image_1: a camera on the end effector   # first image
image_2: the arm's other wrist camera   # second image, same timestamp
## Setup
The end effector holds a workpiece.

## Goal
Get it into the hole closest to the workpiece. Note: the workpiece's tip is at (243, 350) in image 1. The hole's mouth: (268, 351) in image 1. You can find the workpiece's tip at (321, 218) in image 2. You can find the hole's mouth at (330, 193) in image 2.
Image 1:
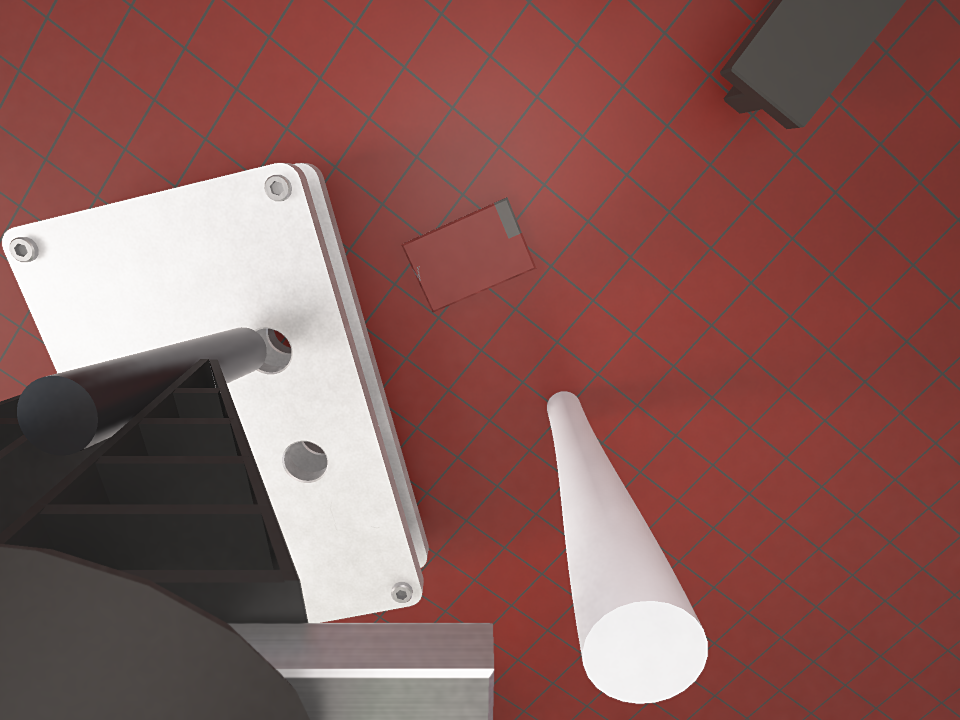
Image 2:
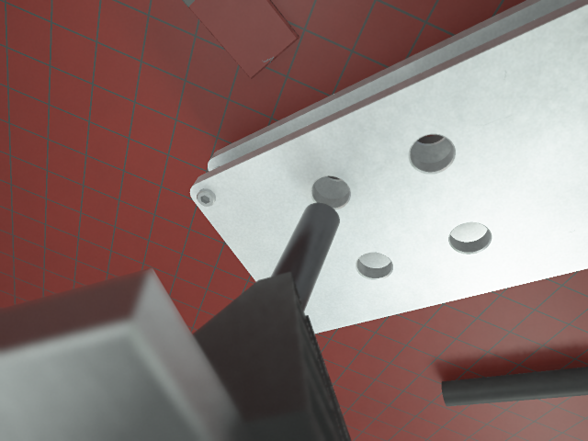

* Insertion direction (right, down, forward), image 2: [0.19, -0.59, 0.78]
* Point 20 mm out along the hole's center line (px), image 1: (239, 375)
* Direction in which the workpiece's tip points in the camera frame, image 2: [0.32, -0.61, 0.72]
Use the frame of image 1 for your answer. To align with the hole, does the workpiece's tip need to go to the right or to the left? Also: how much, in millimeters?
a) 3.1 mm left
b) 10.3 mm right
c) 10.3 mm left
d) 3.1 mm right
d
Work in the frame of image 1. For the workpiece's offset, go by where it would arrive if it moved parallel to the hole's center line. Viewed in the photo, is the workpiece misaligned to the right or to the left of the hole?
Left
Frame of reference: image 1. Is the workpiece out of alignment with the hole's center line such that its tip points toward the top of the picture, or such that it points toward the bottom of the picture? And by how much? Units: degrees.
8° down
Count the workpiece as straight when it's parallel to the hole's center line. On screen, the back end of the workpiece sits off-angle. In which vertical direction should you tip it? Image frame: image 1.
Down
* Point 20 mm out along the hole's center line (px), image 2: (321, 233)
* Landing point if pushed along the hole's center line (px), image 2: (325, 202)
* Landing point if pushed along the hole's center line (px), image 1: (255, 341)
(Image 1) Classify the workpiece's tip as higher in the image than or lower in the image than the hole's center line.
Higher
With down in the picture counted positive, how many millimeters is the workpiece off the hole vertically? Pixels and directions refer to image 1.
-2.5 mm
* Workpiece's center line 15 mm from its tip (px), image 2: (306, 250)
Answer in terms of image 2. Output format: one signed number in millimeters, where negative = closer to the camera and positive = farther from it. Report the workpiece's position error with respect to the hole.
3.9
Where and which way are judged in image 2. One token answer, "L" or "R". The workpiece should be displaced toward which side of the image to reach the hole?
R
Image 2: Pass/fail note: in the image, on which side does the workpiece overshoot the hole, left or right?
Left
